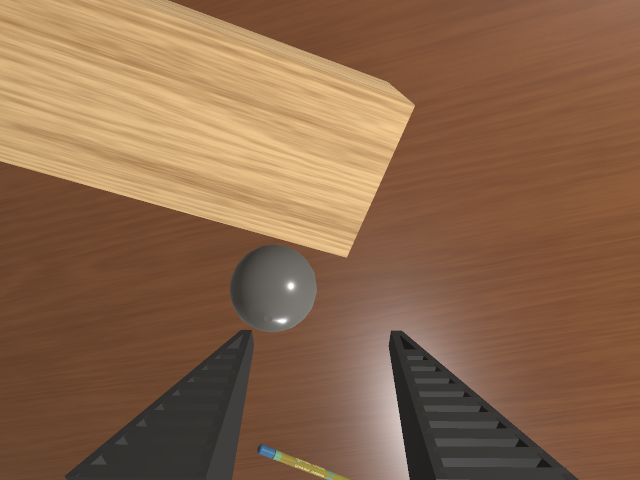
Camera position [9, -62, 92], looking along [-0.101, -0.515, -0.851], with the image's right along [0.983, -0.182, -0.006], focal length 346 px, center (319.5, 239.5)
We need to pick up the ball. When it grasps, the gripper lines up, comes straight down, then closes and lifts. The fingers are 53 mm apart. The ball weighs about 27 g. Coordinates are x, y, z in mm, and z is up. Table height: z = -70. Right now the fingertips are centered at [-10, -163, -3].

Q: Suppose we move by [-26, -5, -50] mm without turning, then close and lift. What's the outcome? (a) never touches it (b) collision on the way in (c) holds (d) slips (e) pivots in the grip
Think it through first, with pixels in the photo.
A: Open fingertips: [224, 277] and [325, 277]
Their height above the table: 17 mm
Way in: clear.
The fingers overlap it by 27 mm from their tips.
Width at the pads: 43 mm
Once gripped, the pads press on it head-on.
Weight: about 27 g
Center of mass: [273, 287], 3 mm horizontally from the middle of where it's gripped
The pads can hold that.
Answer: c

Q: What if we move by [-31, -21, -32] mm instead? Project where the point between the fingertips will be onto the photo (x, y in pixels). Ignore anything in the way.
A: [268, 325]

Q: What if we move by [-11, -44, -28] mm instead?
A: [315, 359]

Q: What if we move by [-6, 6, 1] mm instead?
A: [301, 330]

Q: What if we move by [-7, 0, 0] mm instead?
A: [304, 340]

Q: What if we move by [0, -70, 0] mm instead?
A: [346, 436]

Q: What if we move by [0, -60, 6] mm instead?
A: [344, 438]

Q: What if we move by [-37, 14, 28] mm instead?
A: [194, 391]

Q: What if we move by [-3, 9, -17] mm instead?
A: [311, 293]
